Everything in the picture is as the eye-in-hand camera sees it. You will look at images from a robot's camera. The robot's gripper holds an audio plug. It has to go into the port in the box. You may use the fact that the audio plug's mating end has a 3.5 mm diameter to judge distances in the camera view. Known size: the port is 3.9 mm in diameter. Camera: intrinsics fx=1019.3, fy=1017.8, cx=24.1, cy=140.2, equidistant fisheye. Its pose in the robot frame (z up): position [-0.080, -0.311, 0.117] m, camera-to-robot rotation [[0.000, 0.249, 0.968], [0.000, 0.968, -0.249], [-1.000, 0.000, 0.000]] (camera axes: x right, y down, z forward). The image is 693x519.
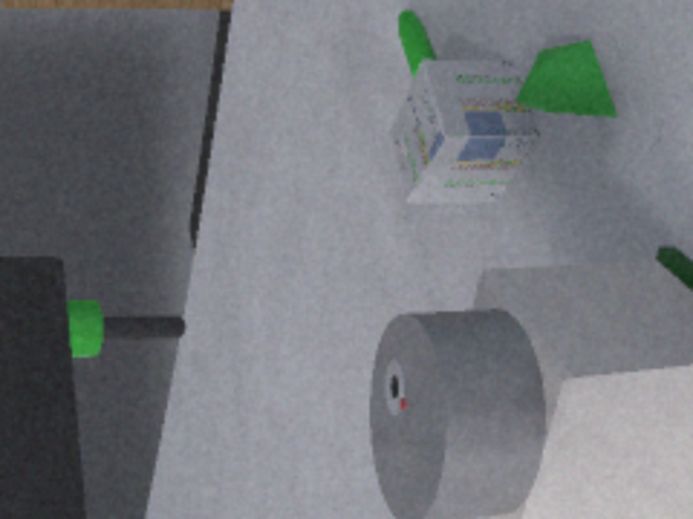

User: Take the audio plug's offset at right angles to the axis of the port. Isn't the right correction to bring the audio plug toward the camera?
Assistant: No

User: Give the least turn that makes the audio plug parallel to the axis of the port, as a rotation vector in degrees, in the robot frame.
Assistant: [1, 14, 0]

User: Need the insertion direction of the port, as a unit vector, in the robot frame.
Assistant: [0.00, 0.00, -1.00]

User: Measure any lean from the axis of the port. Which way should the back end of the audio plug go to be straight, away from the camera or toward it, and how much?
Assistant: Away from the camera, 14 degrees.

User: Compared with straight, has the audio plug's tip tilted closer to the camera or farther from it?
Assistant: Farther from the camera.

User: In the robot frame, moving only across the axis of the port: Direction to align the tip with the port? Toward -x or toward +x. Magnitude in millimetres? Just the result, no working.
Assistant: +x, 4 mm

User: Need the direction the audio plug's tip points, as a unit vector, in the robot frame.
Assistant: [0.24, -0.02, -0.97]

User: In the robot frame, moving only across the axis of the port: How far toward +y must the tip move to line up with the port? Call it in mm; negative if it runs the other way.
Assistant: +10

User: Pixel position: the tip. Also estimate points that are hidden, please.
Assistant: (182, 327)

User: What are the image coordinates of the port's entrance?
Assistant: (394, 387)

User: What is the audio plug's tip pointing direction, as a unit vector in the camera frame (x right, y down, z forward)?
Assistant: [0.97, 0.04, 0.24]

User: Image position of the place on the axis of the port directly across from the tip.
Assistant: (179, 396)

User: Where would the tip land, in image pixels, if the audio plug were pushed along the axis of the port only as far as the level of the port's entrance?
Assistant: (401, 319)
